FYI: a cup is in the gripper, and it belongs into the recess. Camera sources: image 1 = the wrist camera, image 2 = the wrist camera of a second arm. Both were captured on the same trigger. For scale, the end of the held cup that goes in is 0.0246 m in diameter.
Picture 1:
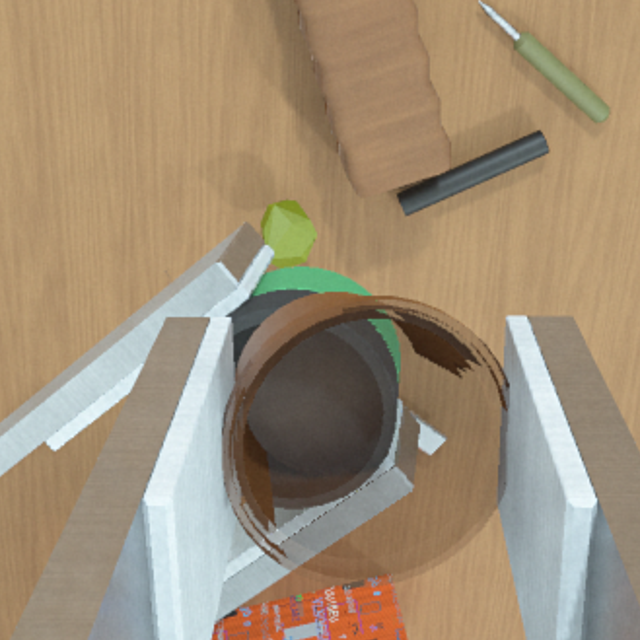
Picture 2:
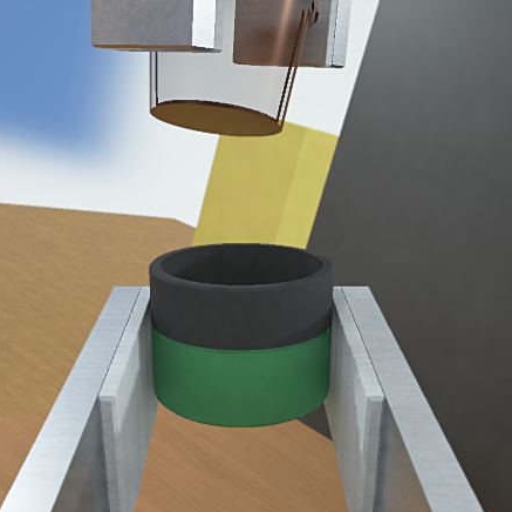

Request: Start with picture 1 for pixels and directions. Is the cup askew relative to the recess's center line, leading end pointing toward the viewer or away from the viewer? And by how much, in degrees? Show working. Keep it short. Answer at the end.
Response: Leading end at [331, 388]
20 mm back along its center line: [367, 440]
If it were straight, that would be at [316, 453]
The difference has a component of 22.8 px toward the viewer
At about 8.42 px/mm, that's 22.8 / 8.42 = 2.7 mm
Its back end leans asin(2.7 / 20) = 8° that way, so its leading end points away from the viewer
=> 8 degrees away
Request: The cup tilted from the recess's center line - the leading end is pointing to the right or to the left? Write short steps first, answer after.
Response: Leading end at [331, 388]
20 mm back along its center line: [367, 440]
If it were straight, that would be at [316, 453]
The difference has a component of 45.8 px to the right
At about 9.21 px/mm, that's 45.8 / 9.21 = 5.0 mm
Its back end leans asin(5.0 / 20) = 14° that way, so its leading end points to the left
=> Left
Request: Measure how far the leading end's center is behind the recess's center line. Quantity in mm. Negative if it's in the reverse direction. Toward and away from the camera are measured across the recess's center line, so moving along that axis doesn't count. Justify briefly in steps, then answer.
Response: Picture 1: leading end at [331, 388], recess at [288, 412]
Picture 2: leading end at [216, 121], recess at [241, 262]
Let g be the gap along the axis, d the offset away from picture 1's camera, and s the offset to the right in picture 1
s ≈ 4.8 mm
In picture 1 it looks -4.5 mm out along the axis: 0.39 g + 0.92 d - 0.03 s = -4.5
In picture 2 it looks 25.8 mm out along the axis: 0.97 g - 0.2 d + 0.14 s = 25.8
Solving: g = 22.9 mm, d = -14.5 mm
=> -14.5
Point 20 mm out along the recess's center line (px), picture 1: [270, 469]
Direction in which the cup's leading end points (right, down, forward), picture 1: [-0.19, -0.28, 0.94]
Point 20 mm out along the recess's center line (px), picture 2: [241, 145]
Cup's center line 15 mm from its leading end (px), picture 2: [226, 38]
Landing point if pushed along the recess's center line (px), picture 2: [217, 244]
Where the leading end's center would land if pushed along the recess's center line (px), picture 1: [344, 331]
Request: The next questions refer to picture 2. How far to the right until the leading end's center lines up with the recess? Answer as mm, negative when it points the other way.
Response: 4.3
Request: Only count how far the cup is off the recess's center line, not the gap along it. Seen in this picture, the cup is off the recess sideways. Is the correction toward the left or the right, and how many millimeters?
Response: Toward the right, 4.3 mm
